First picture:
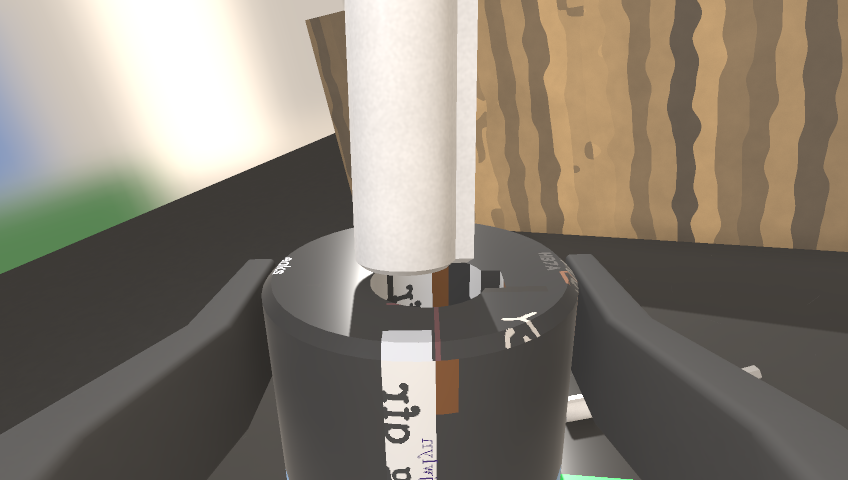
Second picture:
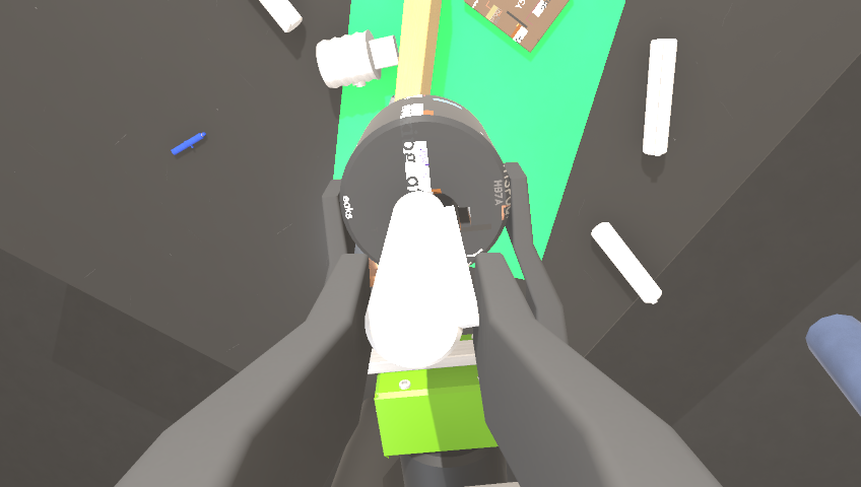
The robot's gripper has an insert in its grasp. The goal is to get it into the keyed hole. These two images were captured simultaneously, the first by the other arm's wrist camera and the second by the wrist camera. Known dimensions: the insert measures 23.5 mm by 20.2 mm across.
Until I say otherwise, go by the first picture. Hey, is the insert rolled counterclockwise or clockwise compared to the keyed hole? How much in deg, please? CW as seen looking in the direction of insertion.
Counterclockwise, 4°
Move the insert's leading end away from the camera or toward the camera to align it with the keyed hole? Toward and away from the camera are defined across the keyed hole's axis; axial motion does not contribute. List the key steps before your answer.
The first picture: tip at (405, 262), keyed hole at (428, 279)
The second picture: tip at (419, 217), keyed hole at (431, 220)
Let g be the gap along the axis, d the offset away from the first picture's camera, and s the offset to the right in the first picture
s ≈ -4.4 mm
In the first picture it looks 3.6 mm out along the axis: 0.91 g + 0.42 d + 0.01 s = 3.6
In the second picture it looks -1.4 mm out along the axis: 0.35 g - 0.93 d - 0.08 s = -1.4
Solving: g = 2.7 mm, d = 2.9 mm
Answer: Toward
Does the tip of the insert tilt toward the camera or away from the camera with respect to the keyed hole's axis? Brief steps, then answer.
Tip at (405, 262)
30 mm back along its center line: (403, 108)
If it were straight, that would be at (401, 109)
The difference has a component of 2.2 px away from the camera
At about 0.65 px/mm, that's 2.2 / 0.65 = 3.4 mm
Its rear end leans asin(3.4 / 30) = 7° that way, so its tip points toward the camera
Answer: Toward
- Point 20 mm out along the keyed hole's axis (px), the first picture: (427, 181)
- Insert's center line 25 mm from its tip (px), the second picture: (418, 235)
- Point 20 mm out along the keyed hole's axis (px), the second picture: (432, 240)
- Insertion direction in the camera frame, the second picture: [-0.01, -0.39, 0.92]
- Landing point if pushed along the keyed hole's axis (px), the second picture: (419, 214)
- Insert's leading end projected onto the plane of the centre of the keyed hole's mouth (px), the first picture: (406, 274)
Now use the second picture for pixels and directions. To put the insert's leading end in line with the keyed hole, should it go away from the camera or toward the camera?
Away
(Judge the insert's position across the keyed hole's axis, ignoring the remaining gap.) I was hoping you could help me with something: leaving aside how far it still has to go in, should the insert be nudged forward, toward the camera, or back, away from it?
back
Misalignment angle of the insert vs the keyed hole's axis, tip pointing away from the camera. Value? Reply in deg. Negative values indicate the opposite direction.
6
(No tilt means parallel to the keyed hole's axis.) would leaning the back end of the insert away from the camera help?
yes
